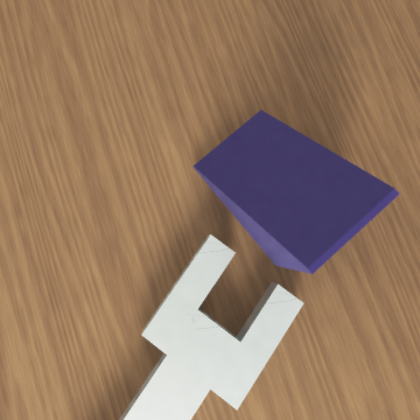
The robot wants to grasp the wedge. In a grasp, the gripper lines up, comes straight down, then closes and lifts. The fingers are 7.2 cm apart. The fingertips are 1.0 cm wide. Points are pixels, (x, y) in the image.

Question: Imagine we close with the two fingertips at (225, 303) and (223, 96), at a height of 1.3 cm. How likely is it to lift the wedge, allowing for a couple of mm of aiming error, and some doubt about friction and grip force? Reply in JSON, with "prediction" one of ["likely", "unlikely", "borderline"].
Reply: {"prediction": "unlikely"}
